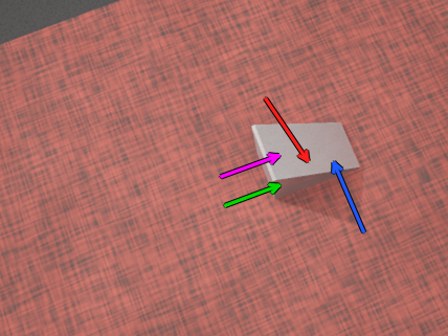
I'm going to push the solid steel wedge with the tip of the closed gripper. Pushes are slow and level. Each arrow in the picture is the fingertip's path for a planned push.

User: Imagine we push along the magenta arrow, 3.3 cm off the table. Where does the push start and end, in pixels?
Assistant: From (221, 176) to (278, 155)

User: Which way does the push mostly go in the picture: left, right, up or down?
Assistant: right

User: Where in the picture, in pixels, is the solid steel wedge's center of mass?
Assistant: (296, 157)

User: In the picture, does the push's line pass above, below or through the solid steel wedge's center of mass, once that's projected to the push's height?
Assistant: Through it

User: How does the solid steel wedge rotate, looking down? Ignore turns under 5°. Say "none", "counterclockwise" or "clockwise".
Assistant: none
